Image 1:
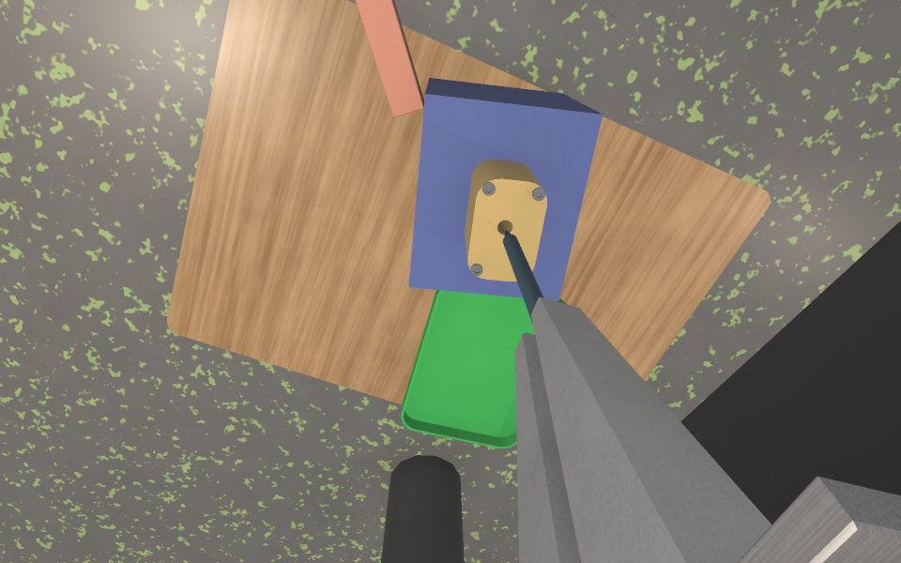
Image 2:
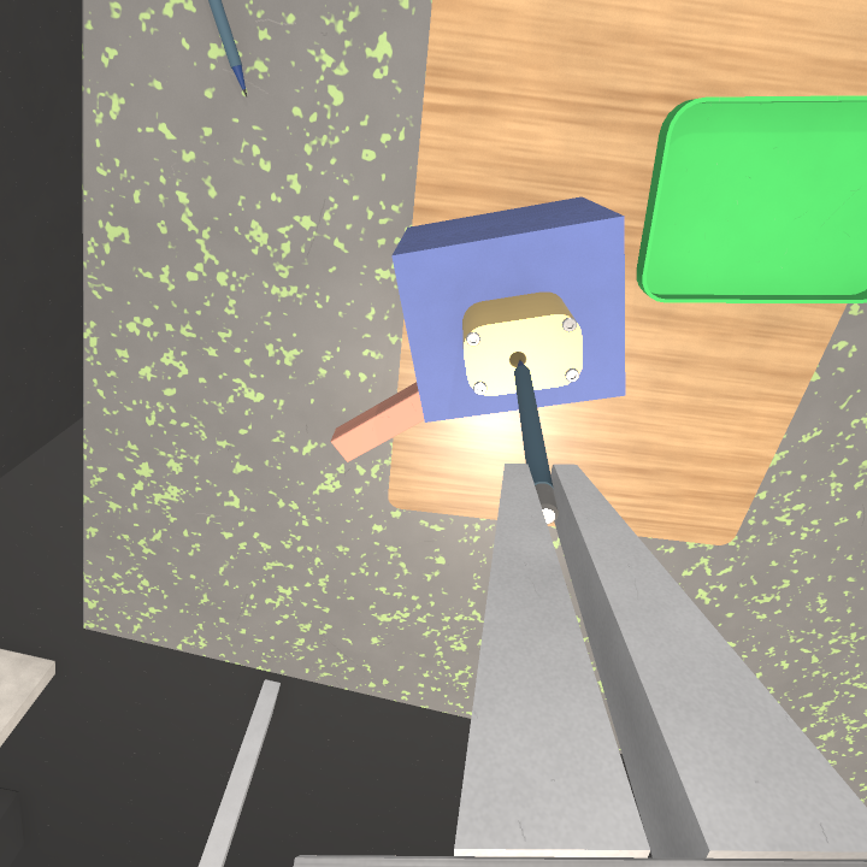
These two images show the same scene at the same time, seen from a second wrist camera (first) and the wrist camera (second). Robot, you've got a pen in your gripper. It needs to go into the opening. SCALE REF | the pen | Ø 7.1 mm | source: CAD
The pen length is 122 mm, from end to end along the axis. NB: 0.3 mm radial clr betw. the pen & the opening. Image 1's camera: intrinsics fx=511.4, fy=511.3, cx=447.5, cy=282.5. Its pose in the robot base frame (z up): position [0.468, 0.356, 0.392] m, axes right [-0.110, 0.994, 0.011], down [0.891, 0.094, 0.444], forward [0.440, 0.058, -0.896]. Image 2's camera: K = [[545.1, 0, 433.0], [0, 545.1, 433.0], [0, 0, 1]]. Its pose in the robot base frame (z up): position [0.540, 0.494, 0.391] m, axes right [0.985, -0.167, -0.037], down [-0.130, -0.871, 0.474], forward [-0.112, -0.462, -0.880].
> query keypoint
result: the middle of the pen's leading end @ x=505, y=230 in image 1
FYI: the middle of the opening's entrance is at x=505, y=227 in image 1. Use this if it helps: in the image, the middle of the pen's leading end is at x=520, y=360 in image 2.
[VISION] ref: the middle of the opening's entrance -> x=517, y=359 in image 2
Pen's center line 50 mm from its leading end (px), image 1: x=521, y=267
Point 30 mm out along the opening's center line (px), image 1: x=512, y=250
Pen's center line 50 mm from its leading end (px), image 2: x=527, y=405
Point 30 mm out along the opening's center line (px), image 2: x=524, y=384
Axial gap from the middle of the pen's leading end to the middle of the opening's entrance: 1.9 mm
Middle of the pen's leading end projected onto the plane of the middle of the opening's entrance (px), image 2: x=519, y=358
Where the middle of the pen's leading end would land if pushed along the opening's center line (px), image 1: x=505, y=229
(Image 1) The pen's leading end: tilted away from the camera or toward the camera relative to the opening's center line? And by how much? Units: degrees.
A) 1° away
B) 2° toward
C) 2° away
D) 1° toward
C
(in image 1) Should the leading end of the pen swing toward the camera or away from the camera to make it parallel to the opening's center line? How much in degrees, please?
Toward, 2°
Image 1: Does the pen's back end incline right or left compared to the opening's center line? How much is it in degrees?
Right, 1°
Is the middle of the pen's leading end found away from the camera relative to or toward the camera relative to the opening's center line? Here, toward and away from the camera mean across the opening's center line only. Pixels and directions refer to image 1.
Away
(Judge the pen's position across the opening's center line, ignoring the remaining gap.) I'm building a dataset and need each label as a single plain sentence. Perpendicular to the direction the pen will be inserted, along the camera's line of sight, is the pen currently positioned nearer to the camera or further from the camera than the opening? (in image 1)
It is positioned further from the camera.
